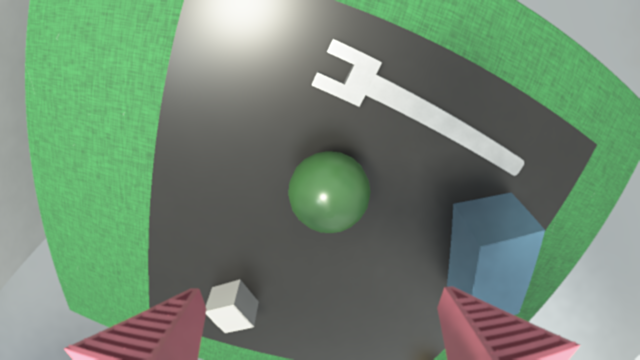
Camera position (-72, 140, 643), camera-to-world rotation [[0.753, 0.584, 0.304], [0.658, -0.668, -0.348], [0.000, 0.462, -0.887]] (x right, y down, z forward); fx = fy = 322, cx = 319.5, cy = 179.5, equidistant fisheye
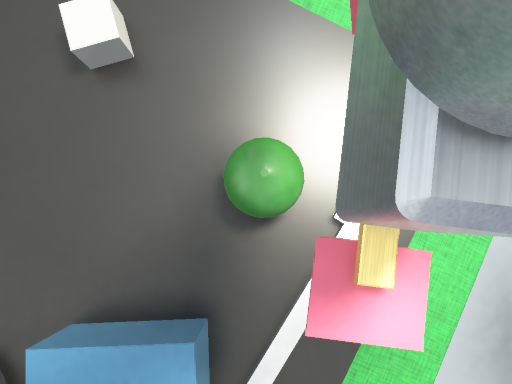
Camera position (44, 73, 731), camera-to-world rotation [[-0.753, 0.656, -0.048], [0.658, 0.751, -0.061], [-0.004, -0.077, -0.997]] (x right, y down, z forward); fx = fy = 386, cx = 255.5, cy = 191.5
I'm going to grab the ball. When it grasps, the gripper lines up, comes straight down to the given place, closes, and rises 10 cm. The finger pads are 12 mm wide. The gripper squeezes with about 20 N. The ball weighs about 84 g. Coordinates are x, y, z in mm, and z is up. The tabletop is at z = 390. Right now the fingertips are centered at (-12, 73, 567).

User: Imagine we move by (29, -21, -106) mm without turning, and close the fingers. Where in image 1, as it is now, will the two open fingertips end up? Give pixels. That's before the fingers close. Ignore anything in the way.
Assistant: (268, 219) and (396, 218)

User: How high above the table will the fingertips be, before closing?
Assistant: 71 mm

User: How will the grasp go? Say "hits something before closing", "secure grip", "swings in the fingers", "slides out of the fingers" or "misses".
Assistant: misses

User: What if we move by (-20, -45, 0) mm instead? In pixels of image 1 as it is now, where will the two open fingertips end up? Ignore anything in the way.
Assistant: (125, 317) and (320, 335)

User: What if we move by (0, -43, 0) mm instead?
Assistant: (164, 338) and (359, 350)

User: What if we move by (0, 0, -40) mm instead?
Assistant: (226, 235) and (416, 234)

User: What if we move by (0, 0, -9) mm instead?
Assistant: (209, 282) and (434, 280)
